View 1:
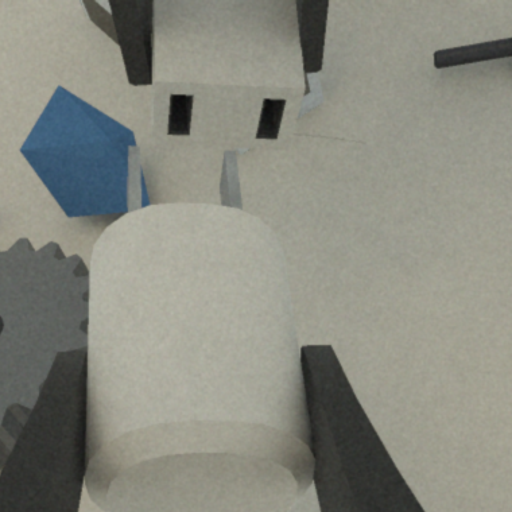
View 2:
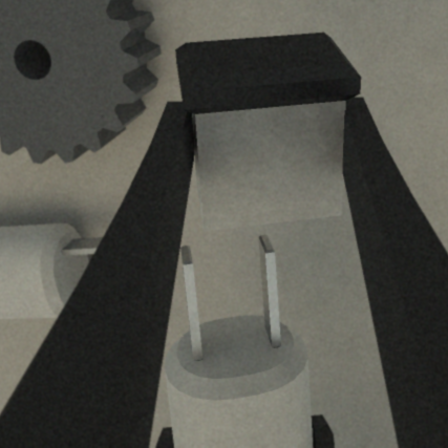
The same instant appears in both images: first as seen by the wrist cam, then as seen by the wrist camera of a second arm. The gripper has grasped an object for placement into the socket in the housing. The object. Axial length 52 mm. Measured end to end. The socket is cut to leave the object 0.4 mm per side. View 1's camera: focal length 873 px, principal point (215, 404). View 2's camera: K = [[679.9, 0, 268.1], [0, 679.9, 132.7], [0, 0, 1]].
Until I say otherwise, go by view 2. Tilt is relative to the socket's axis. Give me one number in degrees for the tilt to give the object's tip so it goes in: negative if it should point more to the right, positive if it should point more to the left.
-2.1°

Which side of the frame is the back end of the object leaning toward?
Right

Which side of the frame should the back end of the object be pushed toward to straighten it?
Left

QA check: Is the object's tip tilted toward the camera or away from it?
The tip is tilted 11.4° away from the camera.

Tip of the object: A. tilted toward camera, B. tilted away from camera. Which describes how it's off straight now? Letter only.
B

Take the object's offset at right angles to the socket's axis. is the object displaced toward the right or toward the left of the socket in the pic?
toward the left
